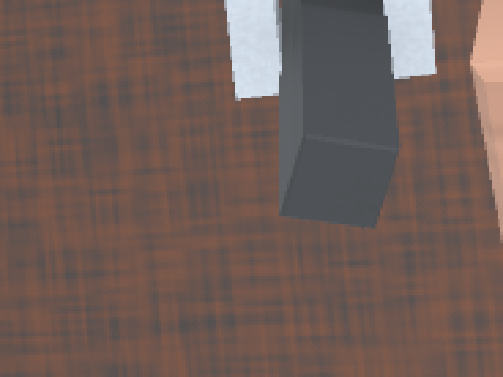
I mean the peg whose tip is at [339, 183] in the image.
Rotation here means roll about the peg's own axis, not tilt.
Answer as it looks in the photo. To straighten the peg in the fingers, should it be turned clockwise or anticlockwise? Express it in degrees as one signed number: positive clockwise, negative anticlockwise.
-19
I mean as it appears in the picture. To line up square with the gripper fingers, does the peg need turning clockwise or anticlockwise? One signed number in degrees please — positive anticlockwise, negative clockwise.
19
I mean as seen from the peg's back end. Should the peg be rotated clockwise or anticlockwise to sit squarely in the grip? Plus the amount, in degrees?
Clockwise, 19 degrees
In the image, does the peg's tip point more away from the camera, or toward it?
Toward
